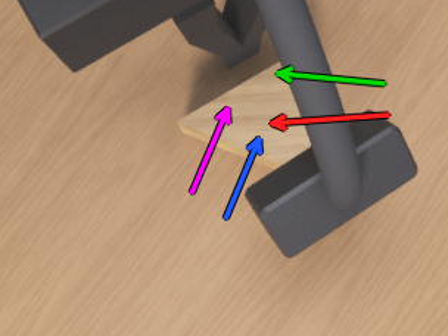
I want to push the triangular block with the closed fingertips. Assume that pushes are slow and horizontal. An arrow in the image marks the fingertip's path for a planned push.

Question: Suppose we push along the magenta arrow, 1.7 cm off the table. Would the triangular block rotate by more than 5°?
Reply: Yes.
